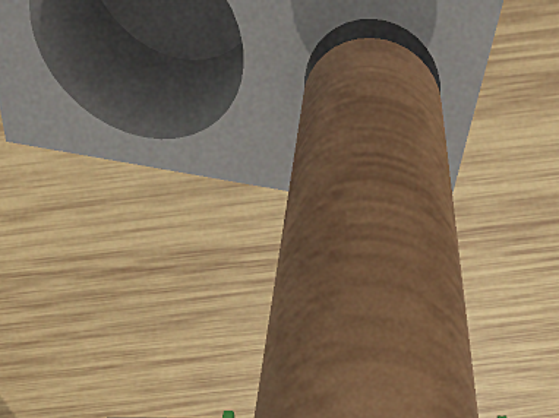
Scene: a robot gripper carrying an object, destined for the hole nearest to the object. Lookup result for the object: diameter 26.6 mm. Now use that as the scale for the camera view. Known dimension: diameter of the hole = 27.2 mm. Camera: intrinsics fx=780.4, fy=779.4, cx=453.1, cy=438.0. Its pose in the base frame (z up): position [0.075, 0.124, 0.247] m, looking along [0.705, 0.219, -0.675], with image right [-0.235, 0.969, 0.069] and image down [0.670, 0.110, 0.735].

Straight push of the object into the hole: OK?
Yes. It's lined up and straight, so guide it straight in.
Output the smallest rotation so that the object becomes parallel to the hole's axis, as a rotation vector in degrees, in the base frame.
[0, 0, 0]
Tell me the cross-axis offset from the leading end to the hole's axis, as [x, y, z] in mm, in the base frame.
[0.3, 0.1, 0.0]
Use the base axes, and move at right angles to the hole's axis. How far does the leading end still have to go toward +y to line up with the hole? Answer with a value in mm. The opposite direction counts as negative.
0.1
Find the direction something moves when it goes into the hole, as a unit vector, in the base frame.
[0.00, 0.00, -1.00]
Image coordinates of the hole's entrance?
[373, 91]
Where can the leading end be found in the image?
[372, 110]
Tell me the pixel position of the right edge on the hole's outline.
[440, 94]
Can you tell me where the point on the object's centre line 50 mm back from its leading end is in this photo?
[370, 262]
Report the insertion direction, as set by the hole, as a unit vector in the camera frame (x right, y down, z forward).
[-0.07, -0.73, 0.68]
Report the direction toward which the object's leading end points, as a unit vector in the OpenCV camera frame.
[-0.06, -0.74, 0.67]
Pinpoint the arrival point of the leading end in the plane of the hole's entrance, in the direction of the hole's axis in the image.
[372, 89]
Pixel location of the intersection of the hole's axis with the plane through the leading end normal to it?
[373, 112]
